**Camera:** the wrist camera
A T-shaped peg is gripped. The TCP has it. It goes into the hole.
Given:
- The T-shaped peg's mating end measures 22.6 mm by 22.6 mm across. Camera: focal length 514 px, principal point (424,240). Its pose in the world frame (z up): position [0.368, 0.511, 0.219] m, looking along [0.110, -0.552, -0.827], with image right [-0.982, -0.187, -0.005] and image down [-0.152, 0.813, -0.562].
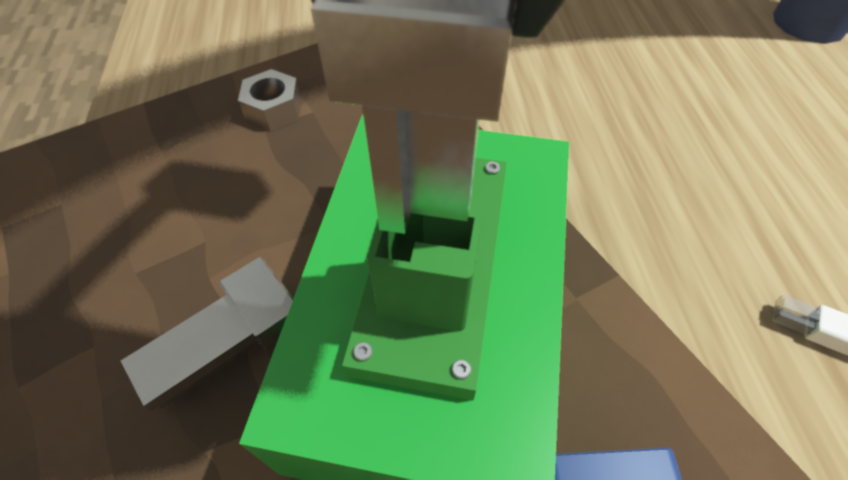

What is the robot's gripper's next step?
It's lined up and straight, so guide it straight in.

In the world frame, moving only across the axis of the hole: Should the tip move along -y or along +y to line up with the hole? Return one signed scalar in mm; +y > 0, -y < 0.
0.6

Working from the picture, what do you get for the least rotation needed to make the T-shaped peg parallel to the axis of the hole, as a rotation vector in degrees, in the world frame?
[0, 0, 0]

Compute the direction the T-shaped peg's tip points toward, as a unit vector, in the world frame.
[-0.01, 0.00, -1.00]
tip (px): (428,202)
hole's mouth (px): (428,226)
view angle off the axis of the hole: 36°
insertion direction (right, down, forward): [0.01, 0.56, 0.83]
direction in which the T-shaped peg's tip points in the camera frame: [0.01, 0.56, 0.83]
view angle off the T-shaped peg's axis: 38°
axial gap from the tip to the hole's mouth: 10.6 mm
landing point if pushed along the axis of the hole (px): (428,225)
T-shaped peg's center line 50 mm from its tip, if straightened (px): (429,43)
